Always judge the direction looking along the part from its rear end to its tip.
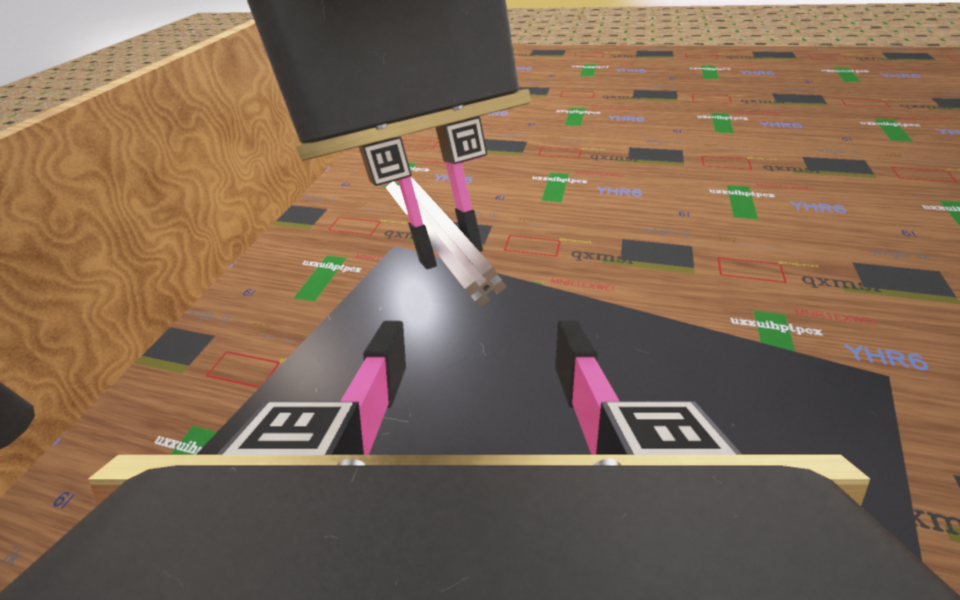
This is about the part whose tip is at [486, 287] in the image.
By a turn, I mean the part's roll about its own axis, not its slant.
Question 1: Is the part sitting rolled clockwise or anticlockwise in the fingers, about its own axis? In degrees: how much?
Clockwise, 23°
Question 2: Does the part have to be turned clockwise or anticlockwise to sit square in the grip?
Anticlockwise
